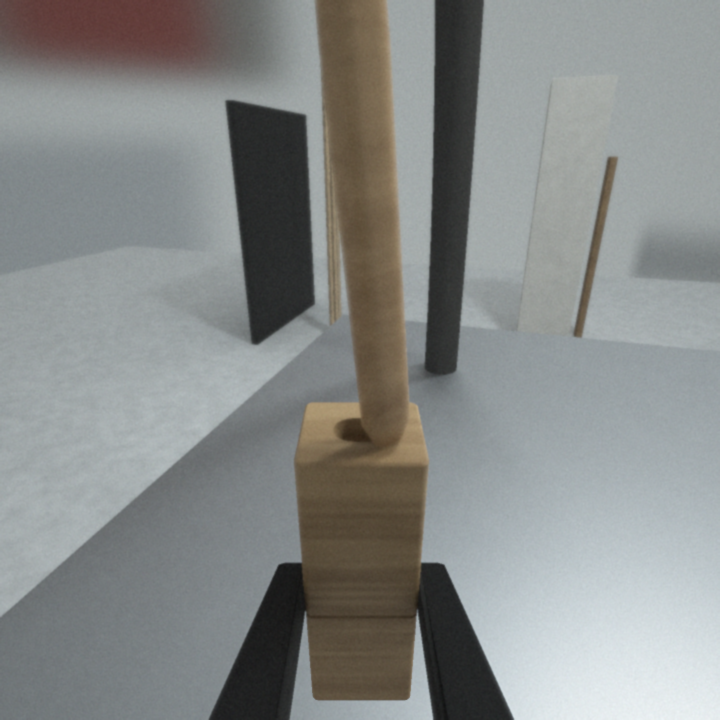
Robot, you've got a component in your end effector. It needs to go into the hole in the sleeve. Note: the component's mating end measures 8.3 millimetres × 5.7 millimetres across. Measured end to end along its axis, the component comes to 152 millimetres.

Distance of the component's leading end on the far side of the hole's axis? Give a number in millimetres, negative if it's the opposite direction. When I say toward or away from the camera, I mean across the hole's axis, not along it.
-3.3
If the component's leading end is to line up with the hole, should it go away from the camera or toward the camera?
Away
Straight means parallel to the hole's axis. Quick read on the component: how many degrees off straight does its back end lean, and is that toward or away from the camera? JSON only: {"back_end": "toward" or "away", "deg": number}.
{"back_end": "toward", "deg": 2}
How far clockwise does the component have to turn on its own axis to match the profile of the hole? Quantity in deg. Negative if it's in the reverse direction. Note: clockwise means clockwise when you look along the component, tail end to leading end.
30
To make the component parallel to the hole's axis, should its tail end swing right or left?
Right
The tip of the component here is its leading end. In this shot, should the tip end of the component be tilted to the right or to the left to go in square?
It should be tilted to the left.
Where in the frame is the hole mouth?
(361, 429)
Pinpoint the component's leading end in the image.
(387, 439)
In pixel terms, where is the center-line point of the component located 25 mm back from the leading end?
(375, 299)
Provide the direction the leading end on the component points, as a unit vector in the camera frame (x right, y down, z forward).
[0.09, 0.88, 0.46]
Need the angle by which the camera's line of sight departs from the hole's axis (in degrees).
56
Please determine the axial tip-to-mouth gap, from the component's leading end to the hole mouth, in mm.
0.4
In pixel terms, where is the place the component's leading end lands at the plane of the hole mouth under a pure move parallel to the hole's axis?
(387, 441)
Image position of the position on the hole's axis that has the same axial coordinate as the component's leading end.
(361, 427)
